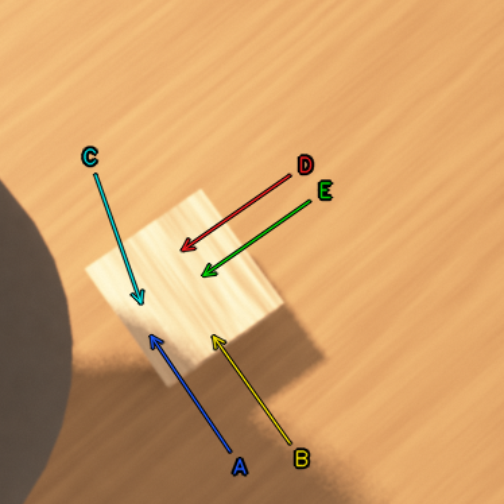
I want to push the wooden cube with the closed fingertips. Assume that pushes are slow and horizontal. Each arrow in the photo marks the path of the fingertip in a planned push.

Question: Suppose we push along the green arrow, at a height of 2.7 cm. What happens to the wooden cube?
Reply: It slides along with almost no turn.

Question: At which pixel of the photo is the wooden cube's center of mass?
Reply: [183, 295]

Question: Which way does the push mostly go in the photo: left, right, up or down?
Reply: left

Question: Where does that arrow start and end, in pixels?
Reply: From [309, 201] to [203, 275]
